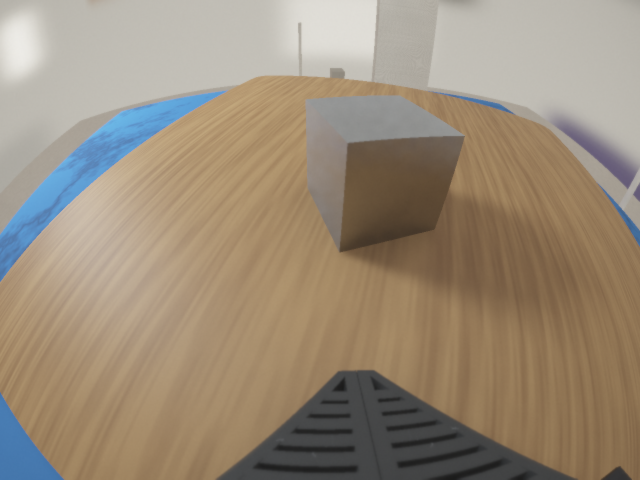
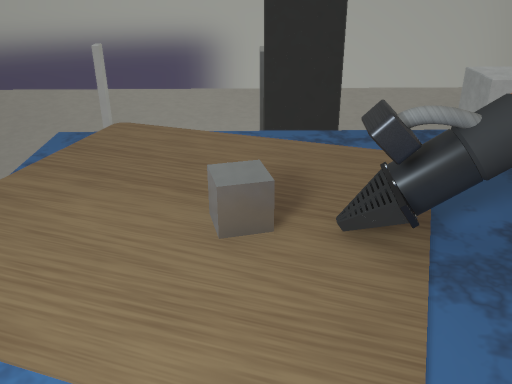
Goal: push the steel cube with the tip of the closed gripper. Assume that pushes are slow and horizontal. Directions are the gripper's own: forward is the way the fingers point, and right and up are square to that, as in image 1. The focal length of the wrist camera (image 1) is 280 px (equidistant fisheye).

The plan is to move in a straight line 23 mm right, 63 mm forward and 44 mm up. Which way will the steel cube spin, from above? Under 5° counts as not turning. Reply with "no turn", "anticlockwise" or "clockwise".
anticlockwise

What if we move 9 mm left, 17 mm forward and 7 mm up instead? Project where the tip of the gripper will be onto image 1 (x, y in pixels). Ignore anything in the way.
(321, 333)
